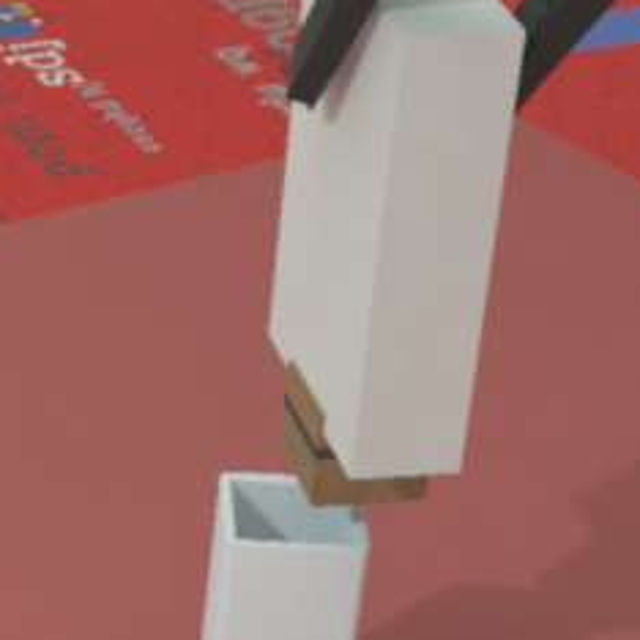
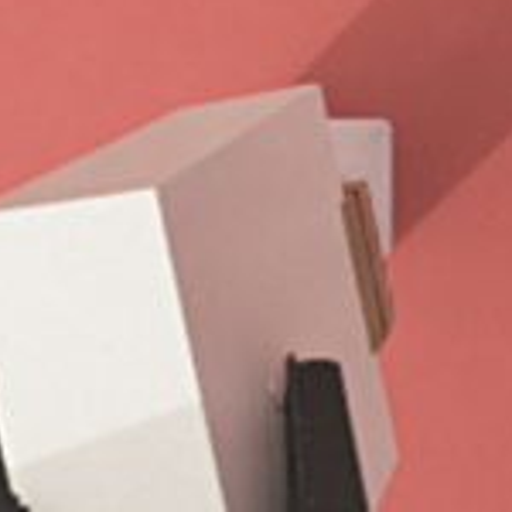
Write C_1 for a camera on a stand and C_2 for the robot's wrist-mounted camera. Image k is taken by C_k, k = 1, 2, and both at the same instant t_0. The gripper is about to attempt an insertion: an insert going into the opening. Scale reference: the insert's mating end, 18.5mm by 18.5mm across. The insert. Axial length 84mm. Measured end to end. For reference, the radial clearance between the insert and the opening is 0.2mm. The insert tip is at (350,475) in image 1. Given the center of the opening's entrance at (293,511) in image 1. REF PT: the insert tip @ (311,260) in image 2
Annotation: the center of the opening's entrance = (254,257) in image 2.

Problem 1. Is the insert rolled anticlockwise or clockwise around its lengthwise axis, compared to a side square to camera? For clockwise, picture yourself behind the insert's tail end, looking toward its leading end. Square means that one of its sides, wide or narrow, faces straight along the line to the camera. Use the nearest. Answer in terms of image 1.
anticlockwise
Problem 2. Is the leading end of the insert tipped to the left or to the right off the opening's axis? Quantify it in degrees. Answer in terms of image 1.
right, 1°
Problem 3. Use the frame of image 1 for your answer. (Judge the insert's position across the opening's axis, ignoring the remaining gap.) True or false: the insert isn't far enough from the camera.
False
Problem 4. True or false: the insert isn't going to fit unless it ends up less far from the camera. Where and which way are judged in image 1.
True
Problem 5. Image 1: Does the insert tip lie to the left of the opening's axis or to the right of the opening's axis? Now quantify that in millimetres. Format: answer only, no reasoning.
right, 8.2 mm
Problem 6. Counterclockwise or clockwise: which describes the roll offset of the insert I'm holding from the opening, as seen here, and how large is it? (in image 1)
Counterclockwise, 12°.
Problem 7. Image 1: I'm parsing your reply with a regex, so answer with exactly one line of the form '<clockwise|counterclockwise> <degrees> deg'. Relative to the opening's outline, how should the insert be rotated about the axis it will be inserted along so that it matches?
clockwise 12 deg
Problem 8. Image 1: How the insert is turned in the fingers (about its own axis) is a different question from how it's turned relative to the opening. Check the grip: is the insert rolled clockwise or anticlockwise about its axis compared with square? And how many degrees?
anticlockwise, 12°
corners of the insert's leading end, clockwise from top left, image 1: (282,451), (388,444), (421,500), (311,507)
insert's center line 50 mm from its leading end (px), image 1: (386,190)
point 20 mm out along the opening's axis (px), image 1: (306,403)
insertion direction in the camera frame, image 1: [0.02, 0.84, 0.54]
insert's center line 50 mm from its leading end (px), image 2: (217,369)
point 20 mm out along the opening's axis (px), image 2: (220,292)
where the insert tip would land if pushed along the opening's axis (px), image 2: (319,249)
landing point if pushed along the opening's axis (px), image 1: (346,509)
